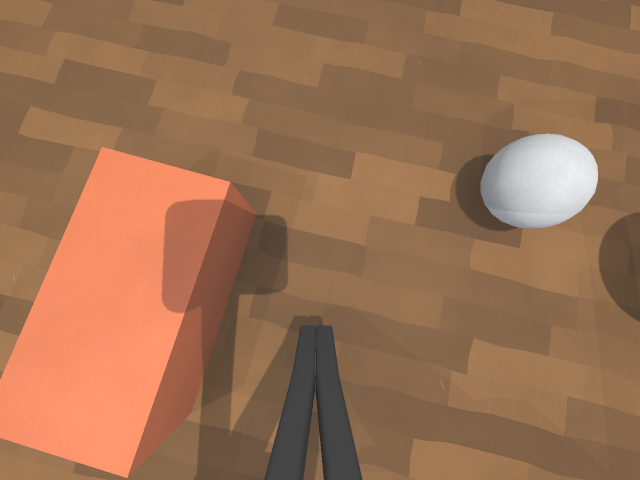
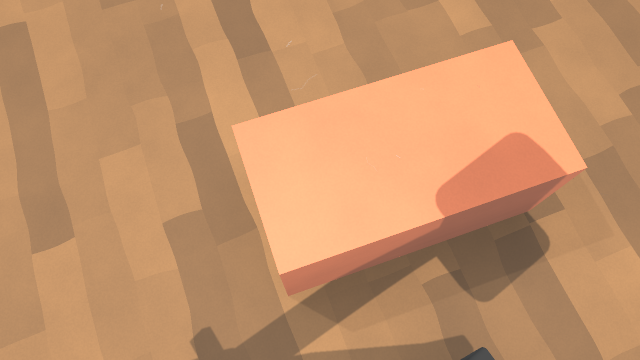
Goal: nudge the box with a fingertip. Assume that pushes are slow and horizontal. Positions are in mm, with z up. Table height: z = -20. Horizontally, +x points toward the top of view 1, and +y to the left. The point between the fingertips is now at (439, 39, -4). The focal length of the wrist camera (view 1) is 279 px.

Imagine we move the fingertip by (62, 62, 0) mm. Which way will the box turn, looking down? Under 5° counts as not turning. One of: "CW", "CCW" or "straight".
CCW
